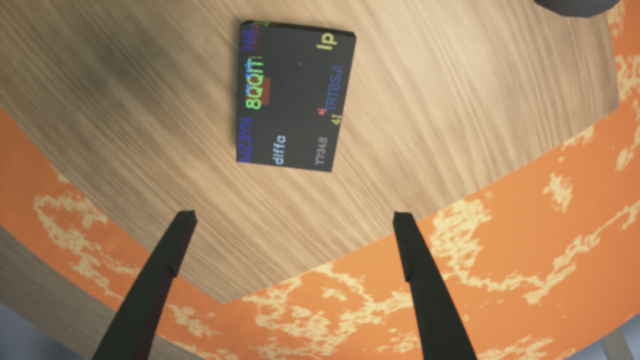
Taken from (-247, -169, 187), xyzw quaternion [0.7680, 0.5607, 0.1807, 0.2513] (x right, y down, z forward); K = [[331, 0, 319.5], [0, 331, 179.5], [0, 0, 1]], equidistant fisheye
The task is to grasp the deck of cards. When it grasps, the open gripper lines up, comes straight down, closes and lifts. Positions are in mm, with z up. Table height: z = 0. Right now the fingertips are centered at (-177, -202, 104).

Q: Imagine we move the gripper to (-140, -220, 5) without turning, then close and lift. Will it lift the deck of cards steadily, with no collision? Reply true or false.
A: false

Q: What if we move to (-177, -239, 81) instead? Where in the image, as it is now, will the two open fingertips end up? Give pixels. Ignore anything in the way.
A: (146, 198) and (295, 200)

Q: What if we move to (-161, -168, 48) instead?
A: (305, 146) and (443, 148)

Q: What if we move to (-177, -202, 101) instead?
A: (198, 210) and (391, 211)
